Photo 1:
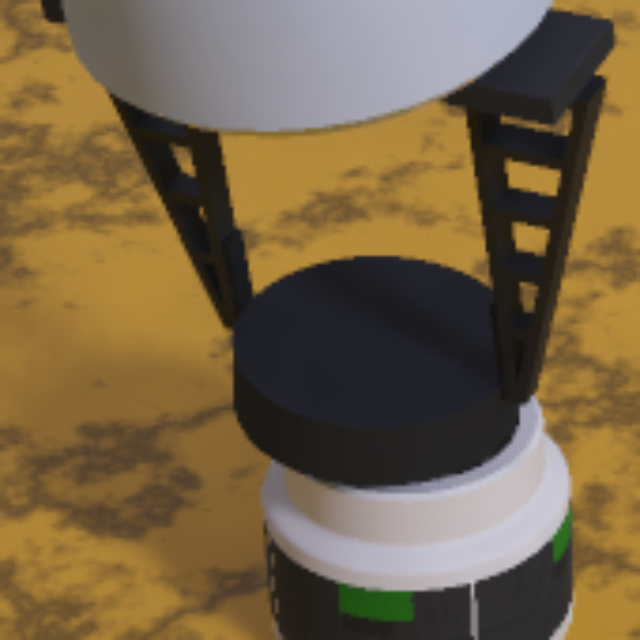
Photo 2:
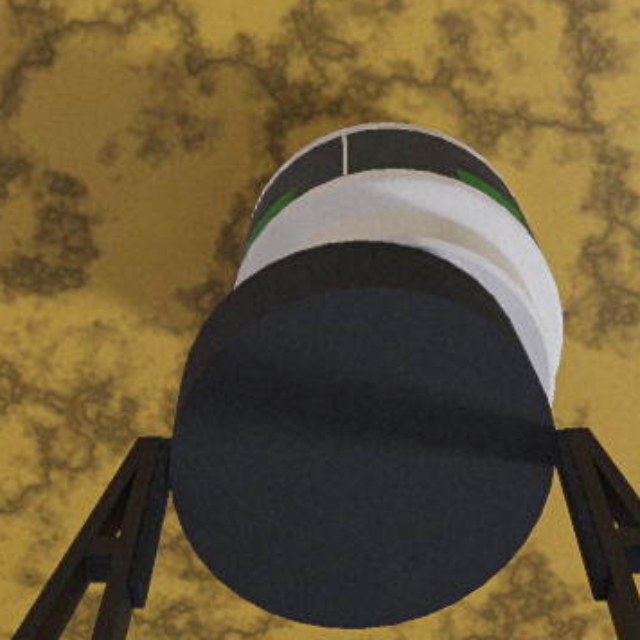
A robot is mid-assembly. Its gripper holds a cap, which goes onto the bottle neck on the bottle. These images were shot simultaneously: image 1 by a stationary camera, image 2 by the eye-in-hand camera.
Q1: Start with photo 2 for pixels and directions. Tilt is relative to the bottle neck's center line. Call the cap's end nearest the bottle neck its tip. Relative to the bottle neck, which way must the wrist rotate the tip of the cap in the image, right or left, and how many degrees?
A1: Right, 5 degrees
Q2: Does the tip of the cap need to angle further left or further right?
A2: Further right
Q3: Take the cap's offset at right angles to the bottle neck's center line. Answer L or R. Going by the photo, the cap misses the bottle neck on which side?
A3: L
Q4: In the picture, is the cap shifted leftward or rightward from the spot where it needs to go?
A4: It's shifted leftward.
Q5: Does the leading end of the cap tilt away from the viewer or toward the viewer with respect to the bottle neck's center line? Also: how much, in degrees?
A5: 2° toward
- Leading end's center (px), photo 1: (377, 396)
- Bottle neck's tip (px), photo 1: (412, 420)
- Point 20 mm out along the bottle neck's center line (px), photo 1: (406, 327)
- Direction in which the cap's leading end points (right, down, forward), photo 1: [-0.02, 0.88, 0.48]
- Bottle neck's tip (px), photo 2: (400, 384)
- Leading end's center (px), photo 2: (355, 401)
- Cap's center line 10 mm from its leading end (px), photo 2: (362, 448)
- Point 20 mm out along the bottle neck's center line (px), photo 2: (410, 477)
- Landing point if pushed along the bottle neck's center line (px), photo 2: (355, 387)
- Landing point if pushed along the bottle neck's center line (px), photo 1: (378, 412)
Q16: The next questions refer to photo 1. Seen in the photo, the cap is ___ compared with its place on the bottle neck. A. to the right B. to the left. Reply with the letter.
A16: B
